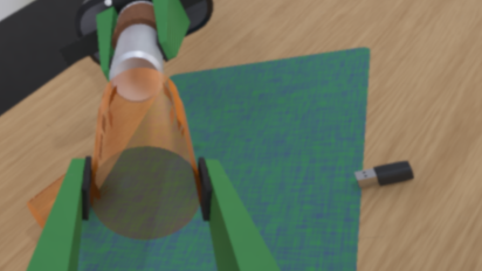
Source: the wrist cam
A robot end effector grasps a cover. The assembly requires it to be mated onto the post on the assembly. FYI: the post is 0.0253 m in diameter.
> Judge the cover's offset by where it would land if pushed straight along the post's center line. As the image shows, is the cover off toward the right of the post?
Yes

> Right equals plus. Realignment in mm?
-3 mm

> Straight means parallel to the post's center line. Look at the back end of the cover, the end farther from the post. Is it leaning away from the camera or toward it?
Away

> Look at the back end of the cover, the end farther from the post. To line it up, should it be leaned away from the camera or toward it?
Toward it

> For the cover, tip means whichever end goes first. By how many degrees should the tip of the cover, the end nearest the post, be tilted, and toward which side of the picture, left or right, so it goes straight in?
3° to the right

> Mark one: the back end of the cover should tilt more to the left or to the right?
left
